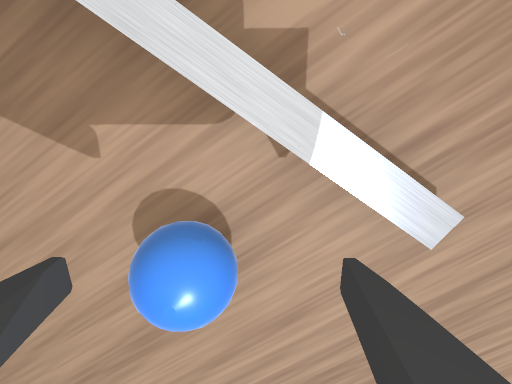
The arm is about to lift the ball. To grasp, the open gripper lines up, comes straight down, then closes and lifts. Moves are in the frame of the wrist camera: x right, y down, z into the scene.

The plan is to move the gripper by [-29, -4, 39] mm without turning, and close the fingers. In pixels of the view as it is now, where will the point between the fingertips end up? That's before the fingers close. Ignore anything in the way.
[157, 242]

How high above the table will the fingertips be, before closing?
43 mm

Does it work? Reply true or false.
false
